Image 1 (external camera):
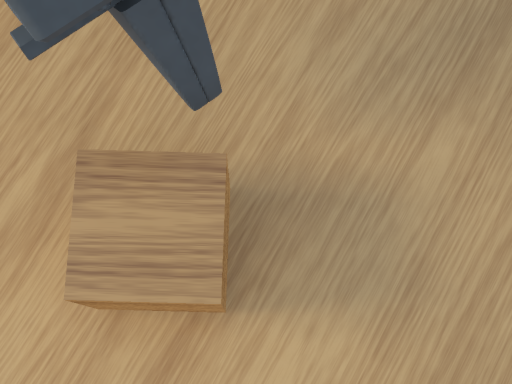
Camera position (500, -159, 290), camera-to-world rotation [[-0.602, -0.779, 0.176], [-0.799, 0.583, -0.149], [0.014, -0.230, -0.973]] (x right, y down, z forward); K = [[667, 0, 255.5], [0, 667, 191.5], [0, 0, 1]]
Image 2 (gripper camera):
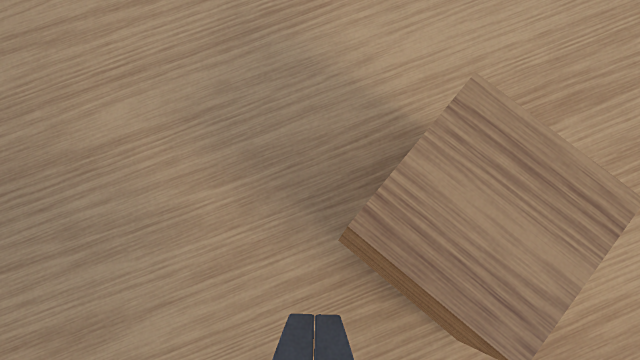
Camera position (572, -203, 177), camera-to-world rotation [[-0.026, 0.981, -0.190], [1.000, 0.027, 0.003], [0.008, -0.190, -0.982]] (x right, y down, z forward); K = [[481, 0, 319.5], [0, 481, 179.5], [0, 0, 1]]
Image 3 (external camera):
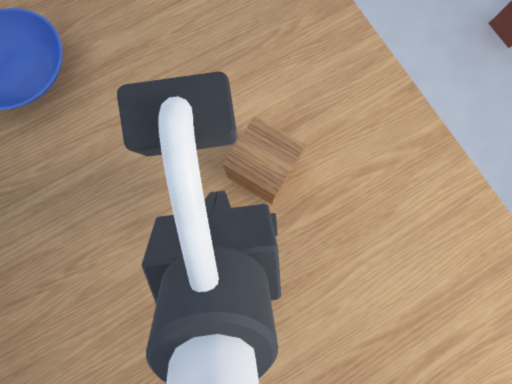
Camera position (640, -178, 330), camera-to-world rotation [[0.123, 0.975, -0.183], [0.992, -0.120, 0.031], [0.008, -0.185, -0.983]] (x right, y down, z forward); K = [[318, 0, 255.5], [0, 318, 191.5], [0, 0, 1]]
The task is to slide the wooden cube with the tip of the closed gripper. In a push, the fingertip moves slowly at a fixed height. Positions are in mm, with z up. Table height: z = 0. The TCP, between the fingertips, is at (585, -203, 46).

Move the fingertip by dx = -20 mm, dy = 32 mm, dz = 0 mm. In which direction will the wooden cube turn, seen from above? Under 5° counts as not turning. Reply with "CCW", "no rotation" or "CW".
no rotation
